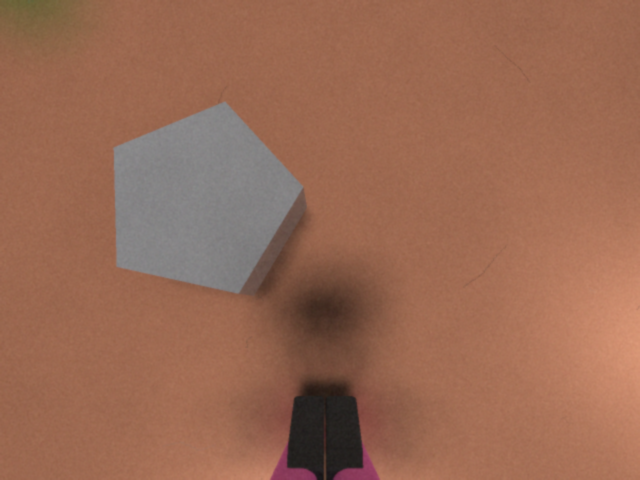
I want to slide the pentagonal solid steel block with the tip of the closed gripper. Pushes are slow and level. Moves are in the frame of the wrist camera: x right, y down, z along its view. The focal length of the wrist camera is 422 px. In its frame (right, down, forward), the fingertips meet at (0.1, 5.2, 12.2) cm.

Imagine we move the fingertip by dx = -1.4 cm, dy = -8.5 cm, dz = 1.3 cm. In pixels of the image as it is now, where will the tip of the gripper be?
(281, 136)

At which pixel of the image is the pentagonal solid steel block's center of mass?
(211, 207)

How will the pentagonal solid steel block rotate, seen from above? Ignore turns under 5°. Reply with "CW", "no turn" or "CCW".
CCW

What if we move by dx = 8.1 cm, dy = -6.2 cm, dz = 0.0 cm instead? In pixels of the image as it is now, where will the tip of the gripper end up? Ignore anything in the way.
(606, 202)
